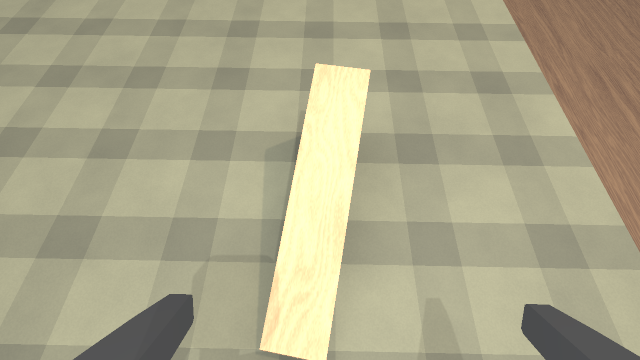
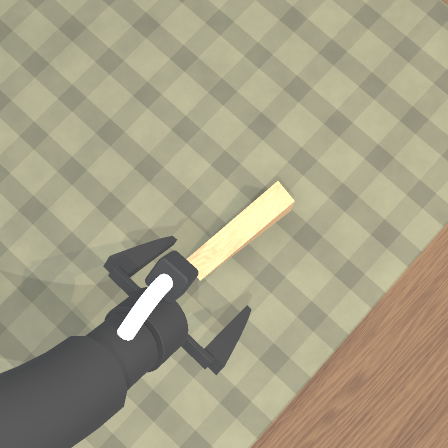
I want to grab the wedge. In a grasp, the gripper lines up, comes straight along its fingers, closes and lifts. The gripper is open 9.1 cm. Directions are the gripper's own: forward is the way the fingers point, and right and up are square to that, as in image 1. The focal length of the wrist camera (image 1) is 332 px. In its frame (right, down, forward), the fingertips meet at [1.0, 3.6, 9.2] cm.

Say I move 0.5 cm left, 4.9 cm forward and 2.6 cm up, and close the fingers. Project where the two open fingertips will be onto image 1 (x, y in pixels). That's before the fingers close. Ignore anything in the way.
[224, 179] and [448, 185]

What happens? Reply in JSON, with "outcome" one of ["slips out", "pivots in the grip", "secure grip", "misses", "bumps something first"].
{"outcome": "misses"}

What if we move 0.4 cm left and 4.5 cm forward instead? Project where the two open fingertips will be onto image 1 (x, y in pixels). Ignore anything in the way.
[226, 243] and [448, 249]

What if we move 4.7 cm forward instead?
[237, 242] and [456, 248]

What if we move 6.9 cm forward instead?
[248, 225] and [437, 230]

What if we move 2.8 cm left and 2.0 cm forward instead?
[135, 270] and [404, 278]

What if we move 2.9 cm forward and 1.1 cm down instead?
[225, 288] and [472, 295]
